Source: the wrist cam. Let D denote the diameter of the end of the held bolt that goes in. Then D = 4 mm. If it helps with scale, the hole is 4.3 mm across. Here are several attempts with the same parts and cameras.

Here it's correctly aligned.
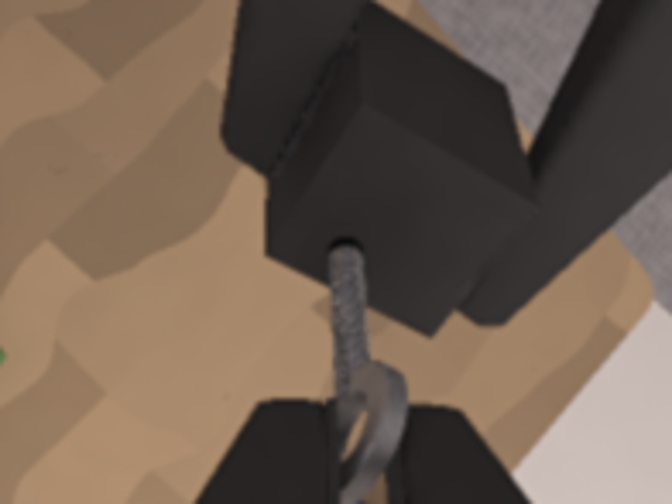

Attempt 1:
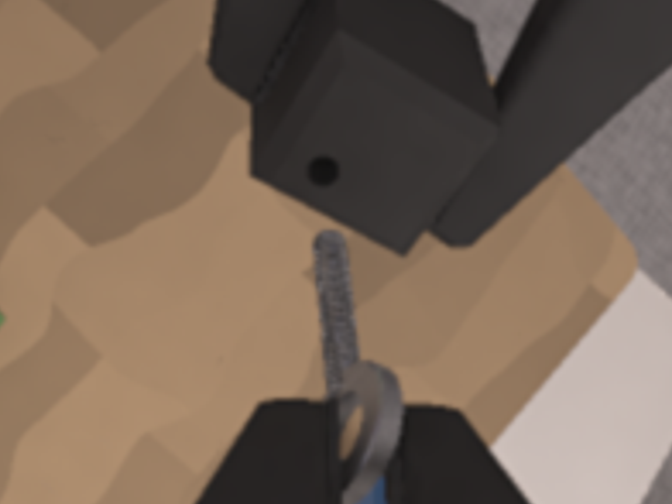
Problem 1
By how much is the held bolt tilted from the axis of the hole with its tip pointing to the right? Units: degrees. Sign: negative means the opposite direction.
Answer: -2.2

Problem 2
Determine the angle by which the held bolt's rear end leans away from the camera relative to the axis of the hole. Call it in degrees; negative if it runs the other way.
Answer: 4.7

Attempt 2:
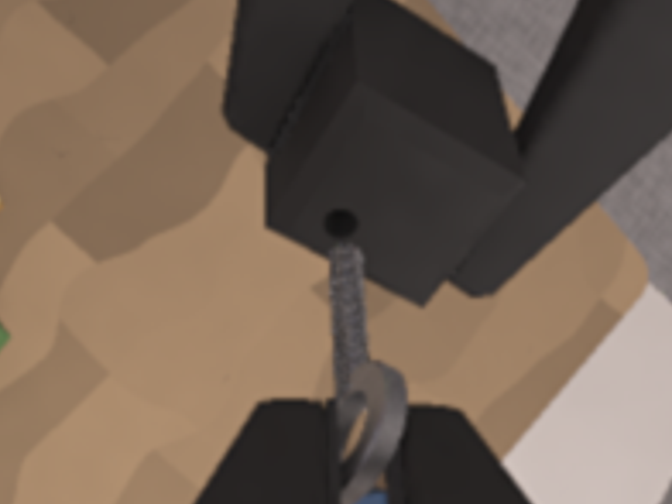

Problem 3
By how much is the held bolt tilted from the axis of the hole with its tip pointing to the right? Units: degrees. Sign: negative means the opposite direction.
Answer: 0.0

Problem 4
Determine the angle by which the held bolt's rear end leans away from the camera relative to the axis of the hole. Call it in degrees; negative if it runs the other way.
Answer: 0.0

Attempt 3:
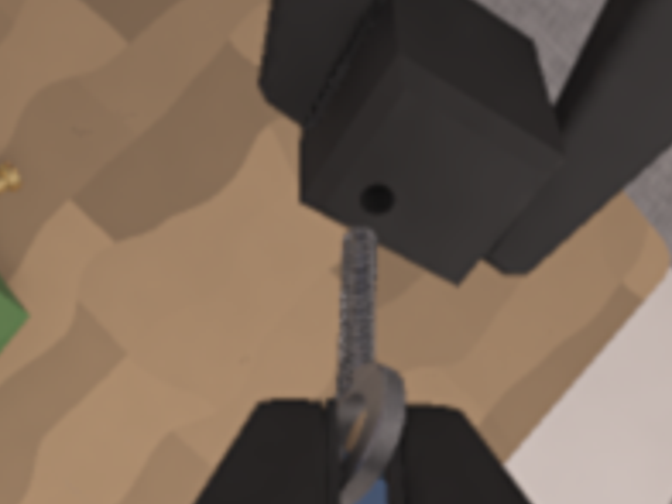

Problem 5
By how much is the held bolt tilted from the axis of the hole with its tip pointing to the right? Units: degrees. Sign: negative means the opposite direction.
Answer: 2.9

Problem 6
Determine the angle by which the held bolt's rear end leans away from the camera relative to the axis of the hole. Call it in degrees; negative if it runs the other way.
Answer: 4.3

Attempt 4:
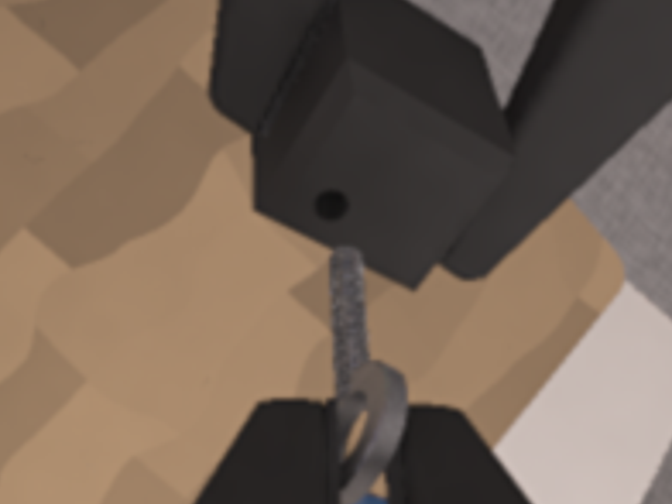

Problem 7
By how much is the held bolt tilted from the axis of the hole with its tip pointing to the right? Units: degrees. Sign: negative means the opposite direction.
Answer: 1.7

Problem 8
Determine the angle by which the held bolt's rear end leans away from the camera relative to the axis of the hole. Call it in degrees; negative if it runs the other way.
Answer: -0.2

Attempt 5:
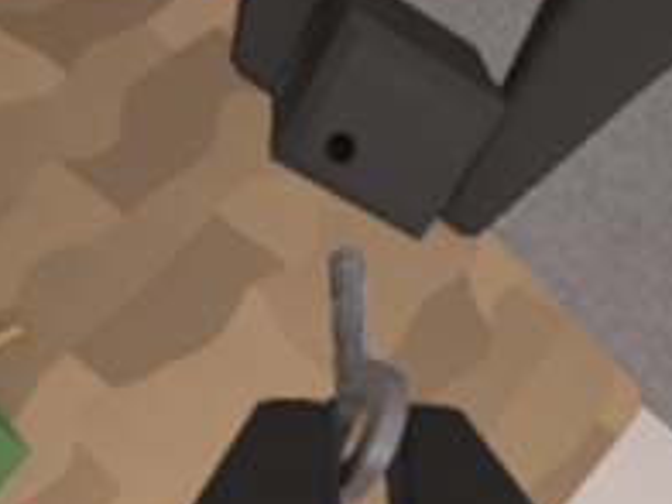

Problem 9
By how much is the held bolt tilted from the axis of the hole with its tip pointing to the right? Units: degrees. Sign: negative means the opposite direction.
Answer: 2.0

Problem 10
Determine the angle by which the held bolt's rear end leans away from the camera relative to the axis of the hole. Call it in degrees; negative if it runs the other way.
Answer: 10.3

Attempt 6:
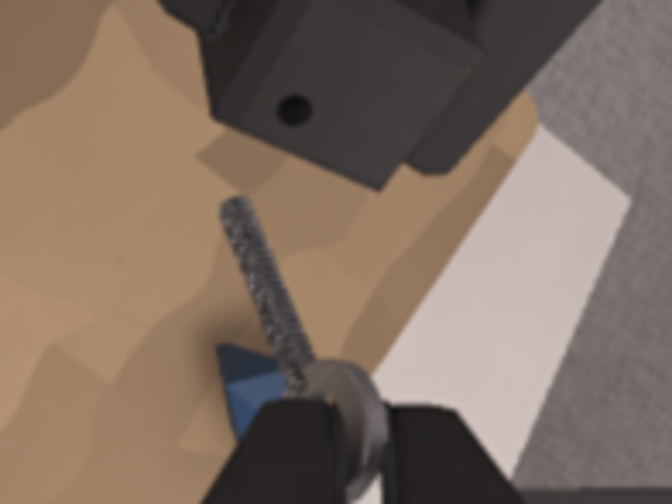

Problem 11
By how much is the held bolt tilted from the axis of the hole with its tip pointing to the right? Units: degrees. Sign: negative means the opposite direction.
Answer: -9.3

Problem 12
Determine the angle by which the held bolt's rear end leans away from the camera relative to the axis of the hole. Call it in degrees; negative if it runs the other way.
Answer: 11.8

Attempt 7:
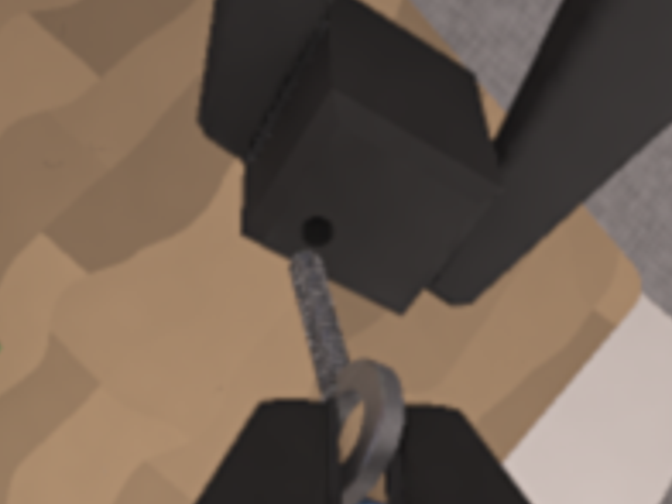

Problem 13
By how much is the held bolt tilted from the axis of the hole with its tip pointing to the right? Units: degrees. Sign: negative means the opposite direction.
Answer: -8.0

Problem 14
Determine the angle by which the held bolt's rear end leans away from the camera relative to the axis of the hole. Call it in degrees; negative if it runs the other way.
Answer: -1.2
